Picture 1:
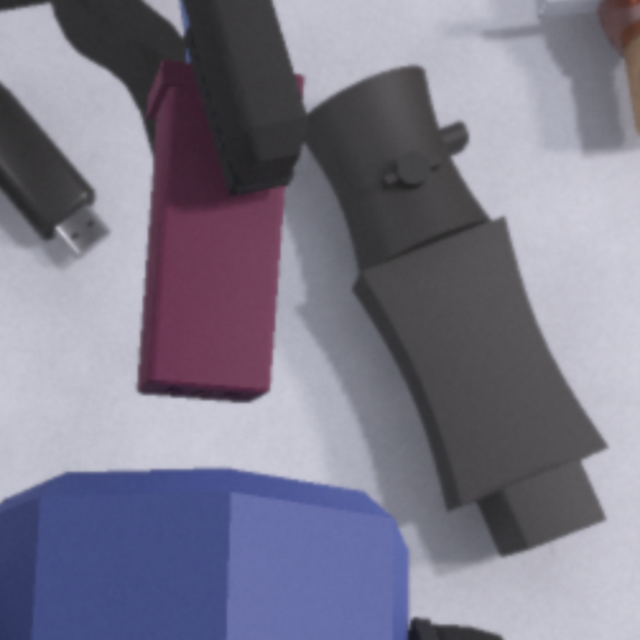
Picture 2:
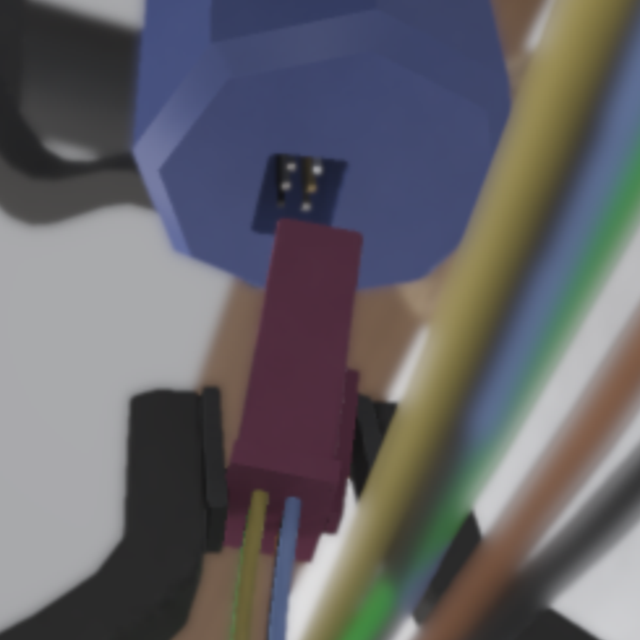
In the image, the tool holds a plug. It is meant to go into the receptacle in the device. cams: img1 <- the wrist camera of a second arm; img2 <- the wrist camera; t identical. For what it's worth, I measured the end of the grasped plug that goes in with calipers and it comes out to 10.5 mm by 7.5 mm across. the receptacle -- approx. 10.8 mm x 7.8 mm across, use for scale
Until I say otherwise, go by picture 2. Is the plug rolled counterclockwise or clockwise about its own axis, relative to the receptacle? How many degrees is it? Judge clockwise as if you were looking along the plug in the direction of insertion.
Counterclockwise, 3 degrees
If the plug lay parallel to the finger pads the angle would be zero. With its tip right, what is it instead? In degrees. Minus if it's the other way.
10
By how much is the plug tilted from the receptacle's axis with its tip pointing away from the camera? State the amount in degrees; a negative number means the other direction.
1
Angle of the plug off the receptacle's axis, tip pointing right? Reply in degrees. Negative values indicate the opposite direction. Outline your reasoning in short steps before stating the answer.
Tip at (312, 263)
20 mm back along its center line: (283, 443)
If it were straight, that would be at (323, 448)
The difference has a component of 38.9 px left
At about 12.73 px/mm, that's 38.9 / 12.73 = 3.1 mm
Its rear end leans asin(3.1 / 20) = 9° that way, so its tip points right
Answer: 9
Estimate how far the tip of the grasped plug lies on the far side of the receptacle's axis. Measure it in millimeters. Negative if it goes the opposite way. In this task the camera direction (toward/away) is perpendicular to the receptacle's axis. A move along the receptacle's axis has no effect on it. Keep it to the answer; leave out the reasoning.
-1.3
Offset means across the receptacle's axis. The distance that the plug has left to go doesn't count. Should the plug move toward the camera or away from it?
away
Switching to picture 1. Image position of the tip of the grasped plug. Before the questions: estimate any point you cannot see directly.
(201, 393)
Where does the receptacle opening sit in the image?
(215, 506)
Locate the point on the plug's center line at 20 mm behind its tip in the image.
(218, 163)
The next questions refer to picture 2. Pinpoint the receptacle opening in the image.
(299, 198)
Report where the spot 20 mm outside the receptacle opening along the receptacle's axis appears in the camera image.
(307, 361)
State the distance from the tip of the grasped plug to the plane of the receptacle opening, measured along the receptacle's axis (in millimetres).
9.9 mm
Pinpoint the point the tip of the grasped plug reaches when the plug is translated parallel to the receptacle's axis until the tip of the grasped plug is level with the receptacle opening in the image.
(308, 187)
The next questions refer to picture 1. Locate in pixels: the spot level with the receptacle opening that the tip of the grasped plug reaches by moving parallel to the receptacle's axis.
(197, 506)
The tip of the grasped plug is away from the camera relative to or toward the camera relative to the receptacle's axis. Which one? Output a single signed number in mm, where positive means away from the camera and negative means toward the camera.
0.3
